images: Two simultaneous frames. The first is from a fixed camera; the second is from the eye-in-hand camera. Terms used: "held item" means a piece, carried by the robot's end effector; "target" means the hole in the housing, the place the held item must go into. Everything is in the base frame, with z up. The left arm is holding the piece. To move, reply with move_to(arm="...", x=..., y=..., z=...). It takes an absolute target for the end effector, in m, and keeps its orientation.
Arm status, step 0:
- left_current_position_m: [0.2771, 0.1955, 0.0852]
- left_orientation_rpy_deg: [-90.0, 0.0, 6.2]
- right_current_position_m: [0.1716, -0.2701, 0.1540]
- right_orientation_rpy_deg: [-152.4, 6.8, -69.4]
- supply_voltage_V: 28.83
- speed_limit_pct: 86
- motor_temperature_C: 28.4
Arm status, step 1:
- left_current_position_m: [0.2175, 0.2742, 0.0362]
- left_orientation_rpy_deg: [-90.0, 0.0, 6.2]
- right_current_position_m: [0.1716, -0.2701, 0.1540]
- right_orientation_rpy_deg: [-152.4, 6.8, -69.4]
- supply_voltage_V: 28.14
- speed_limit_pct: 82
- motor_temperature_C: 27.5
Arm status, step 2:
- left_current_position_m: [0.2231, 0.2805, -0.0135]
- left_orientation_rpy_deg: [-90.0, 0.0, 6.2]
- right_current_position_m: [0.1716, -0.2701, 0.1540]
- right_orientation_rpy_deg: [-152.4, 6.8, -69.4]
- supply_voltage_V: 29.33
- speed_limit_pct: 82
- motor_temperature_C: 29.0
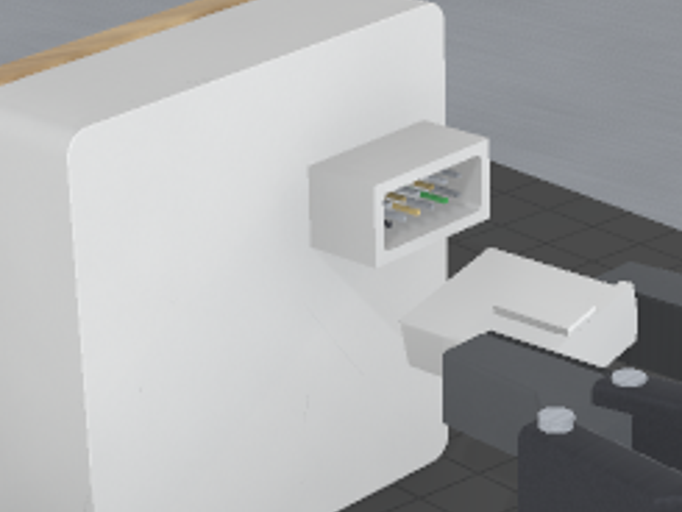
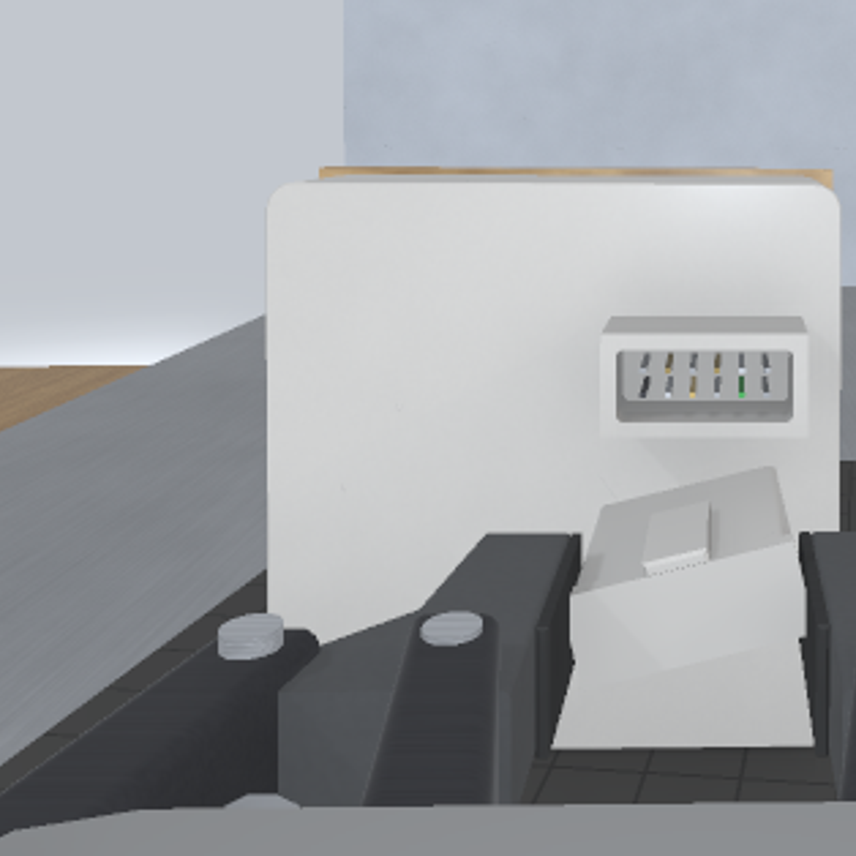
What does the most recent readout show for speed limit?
82%

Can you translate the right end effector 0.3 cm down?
move_to(arm="right", x=0.1716, y=-0.2701, z=0.1510)

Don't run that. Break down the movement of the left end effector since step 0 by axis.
[-0.0540, 0.0850, -0.0987]
